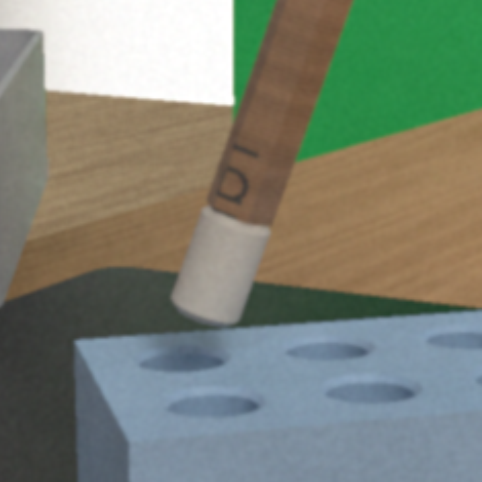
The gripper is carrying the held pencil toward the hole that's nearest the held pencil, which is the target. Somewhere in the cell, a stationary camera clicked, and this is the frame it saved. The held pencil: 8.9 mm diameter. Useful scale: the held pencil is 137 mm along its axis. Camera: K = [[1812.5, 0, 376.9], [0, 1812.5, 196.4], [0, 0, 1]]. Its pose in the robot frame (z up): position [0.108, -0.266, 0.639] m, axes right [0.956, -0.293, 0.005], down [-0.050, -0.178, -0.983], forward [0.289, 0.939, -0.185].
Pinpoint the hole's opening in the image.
[182, 358]

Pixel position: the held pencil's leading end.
[202, 315]

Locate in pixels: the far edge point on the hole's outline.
[182, 347]

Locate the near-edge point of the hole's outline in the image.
[181, 370]

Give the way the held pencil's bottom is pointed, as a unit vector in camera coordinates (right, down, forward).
[-0.34, 0.92, 0.18]

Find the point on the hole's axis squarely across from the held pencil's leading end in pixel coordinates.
[181, 317]

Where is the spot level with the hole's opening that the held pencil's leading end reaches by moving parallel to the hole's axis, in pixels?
[203, 356]

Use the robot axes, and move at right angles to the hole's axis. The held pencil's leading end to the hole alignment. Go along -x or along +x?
-x

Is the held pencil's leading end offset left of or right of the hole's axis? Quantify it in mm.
2.6 mm right

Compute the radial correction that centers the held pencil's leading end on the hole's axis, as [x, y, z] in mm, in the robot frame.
[-2.8, -0.4, 0.0]

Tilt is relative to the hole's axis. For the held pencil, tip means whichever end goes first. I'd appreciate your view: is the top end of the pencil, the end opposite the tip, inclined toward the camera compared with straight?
Yes

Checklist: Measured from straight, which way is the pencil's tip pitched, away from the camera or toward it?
The tip is pitched 2° away from the camera.

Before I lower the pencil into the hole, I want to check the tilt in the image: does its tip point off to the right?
No

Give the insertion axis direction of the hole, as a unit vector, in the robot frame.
[0.00, 0.00, -1.00]

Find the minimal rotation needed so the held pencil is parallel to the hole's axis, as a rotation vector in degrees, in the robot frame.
[-6, -19, 0]
